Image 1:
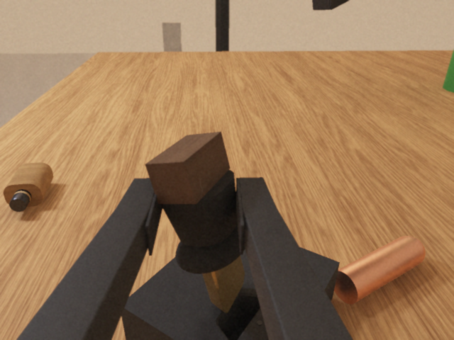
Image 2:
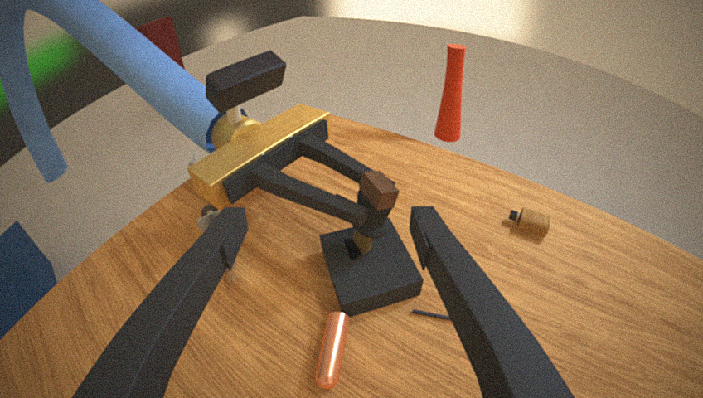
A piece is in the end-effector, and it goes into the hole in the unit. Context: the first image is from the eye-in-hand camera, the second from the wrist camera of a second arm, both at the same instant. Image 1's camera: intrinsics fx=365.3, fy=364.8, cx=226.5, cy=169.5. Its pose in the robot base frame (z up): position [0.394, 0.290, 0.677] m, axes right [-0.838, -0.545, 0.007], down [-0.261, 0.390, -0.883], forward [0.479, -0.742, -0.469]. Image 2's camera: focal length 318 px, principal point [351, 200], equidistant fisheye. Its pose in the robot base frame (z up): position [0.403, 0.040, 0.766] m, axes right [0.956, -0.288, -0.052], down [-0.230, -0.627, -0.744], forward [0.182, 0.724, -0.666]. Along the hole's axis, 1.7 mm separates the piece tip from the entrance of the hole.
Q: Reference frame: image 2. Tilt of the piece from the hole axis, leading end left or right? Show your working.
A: Leading end at [361, 247]
50 mm back along its center line: [376, 197]
If it were straight, that would be at [359, 201]
The difference has a component of 16.7 px right
At about 1.39 px/mm, that's 16.7 / 1.39 = 12.0 mm
Its back end leans asin(12.0 / 50) = 14° that way, so its leading end points left
=> left
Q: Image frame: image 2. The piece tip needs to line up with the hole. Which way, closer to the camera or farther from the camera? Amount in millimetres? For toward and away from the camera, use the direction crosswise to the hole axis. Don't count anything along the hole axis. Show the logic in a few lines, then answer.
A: Image 2: leading end at [361, 247], hole at [352, 247]
Image 1: leading end at [228, 296], hole at [239, 312]
Let g be the gap along the axis, d the offset away from image 2's camera, and s the offset to the right in image 2
s ≈ 7.6 mm
In image 2 it looks -0.1 mm out along the axis: 0.64 g + 0.77 d - 0.02 s = -0.1
In image 1 it looks 5.9 mm out along the axis: 0.65 g - 0.54 d + 0.53 s = 5.9
Solving: g = 1.7 mm, d = -1.4 mm
=> farther, 1.4 mm
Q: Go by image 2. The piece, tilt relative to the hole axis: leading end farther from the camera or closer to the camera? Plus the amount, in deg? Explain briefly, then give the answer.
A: Leading end at [361, 247]
50 mm back along its center line: [376, 197]
If it were straight, that would be at [359, 201]
The difference has a component of 4.8 px farther from the camera
At about 0.93 px/mm, that's 4.8 / 0.93 = 5.2 mm
Its back end leans asin(5.2 / 50) = 6° that way, so its leading end points closer to the camera
=> closer, 6 degrees
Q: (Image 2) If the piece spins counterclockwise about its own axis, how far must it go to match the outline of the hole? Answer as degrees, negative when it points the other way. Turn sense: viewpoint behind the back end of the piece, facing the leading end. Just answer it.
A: -9
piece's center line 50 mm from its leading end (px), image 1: [196, 185]
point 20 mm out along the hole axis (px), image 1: [240, 274]
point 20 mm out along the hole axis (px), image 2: [351, 231]
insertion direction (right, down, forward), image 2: [0.05, 0.74, 0.67]
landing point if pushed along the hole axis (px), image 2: [361, 248]
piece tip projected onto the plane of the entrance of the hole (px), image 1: [228, 299]
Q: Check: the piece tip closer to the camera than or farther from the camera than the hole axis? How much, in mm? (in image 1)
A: farther, 6.4 mm
